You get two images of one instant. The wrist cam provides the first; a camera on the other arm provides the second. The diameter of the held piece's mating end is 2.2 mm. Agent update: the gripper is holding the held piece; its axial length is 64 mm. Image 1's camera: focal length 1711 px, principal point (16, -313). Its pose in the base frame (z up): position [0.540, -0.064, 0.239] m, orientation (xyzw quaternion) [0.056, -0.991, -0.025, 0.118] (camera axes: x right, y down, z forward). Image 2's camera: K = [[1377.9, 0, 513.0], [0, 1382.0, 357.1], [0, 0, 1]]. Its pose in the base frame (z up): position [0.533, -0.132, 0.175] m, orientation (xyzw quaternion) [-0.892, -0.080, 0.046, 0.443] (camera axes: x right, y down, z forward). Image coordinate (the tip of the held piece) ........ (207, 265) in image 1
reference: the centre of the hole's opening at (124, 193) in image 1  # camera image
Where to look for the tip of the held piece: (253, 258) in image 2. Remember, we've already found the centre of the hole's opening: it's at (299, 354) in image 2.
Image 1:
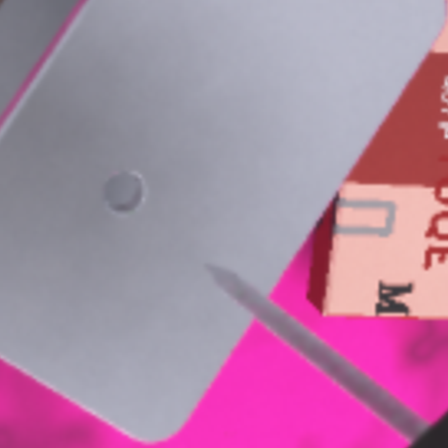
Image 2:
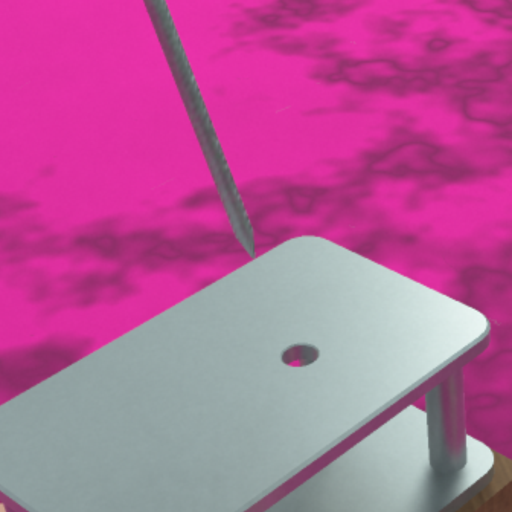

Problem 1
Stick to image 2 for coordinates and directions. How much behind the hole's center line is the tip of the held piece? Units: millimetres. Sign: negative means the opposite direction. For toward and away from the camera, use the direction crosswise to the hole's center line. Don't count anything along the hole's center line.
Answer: 5
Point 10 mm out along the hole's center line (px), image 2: (290, 285)
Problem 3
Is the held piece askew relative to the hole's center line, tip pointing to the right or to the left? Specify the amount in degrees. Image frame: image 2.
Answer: Right, 11.7°
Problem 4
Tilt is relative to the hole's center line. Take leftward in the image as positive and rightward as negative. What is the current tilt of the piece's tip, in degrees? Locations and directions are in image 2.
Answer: -11.7°
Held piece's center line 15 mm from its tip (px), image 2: (208, 141)
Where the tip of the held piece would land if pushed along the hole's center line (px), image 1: (169, 222)
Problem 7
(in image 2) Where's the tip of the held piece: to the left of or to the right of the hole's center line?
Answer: Left
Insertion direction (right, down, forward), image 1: [-0.23, -0.06, 0.97]
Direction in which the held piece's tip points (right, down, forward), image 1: [-0.45, -0.13, 0.88]
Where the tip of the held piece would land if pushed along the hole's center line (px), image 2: (265, 336)
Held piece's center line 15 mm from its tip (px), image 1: (300, 339)
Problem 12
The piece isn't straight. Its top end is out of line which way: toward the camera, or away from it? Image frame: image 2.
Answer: away
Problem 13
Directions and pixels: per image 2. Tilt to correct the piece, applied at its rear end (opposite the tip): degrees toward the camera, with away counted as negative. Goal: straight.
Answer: 8.0°
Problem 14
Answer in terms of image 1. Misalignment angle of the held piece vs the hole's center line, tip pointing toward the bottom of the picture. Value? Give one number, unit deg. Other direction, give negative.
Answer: -4.4
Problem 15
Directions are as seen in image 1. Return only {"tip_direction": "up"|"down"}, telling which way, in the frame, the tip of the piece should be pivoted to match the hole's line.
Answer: {"tip_direction": "down"}
